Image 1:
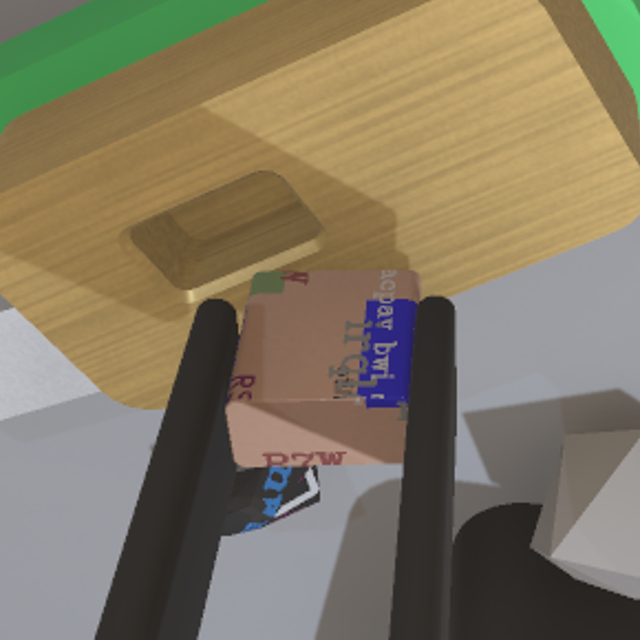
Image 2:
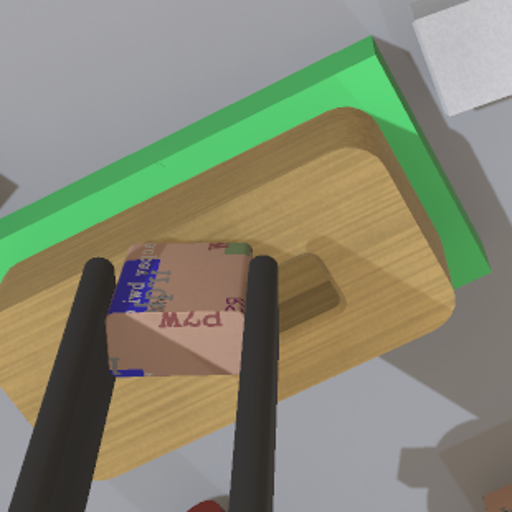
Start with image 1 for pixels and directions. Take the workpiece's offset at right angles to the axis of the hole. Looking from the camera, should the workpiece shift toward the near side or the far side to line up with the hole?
Near side
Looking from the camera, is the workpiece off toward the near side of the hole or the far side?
Far side
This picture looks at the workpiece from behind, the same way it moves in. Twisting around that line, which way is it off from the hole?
Clockwise.
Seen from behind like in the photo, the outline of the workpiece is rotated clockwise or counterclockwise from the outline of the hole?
clockwise
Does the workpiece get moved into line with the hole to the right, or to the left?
left
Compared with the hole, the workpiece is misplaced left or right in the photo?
Right
